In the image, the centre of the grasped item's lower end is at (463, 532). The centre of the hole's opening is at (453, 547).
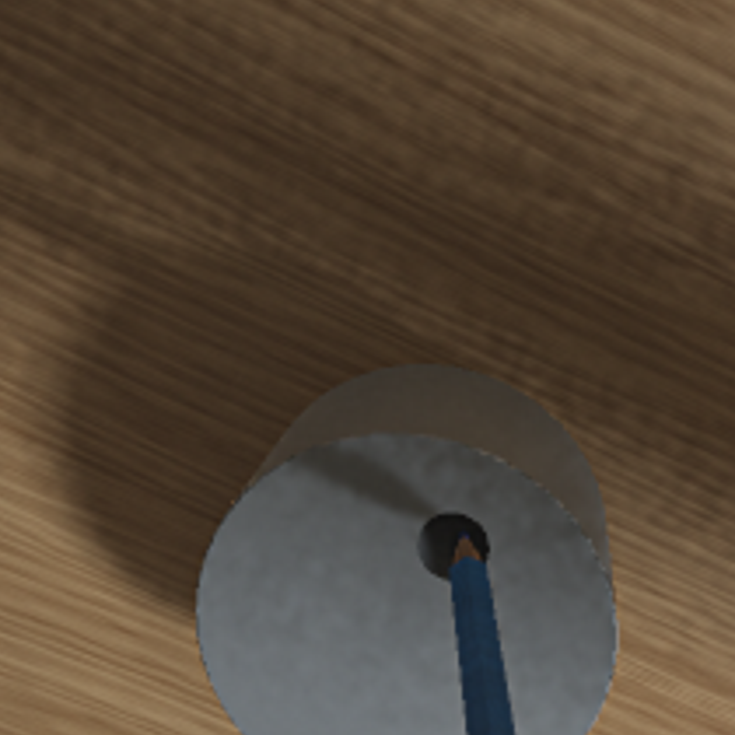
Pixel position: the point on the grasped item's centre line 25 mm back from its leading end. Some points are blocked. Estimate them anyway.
(471, 596)
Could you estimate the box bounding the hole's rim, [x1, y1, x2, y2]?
[417, 512, 489, 581]
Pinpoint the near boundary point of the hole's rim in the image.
(460, 513)
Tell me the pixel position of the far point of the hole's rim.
(446, 580)
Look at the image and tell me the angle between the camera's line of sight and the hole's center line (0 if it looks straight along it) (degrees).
22
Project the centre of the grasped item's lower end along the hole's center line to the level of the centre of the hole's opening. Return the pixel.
(463, 529)
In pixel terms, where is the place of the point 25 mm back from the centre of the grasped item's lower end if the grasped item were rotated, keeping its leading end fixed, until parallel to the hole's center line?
(452, 588)
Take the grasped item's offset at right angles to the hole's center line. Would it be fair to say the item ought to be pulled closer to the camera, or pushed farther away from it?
pushed
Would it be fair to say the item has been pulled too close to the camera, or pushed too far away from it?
pulled
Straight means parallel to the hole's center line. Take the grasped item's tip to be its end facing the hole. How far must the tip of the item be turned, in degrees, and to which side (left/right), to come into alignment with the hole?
8 degrees, right
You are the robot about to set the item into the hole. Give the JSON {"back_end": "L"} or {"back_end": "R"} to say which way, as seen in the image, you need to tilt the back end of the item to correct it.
{"back_end": "L"}
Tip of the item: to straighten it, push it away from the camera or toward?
Away
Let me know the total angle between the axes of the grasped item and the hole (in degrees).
8
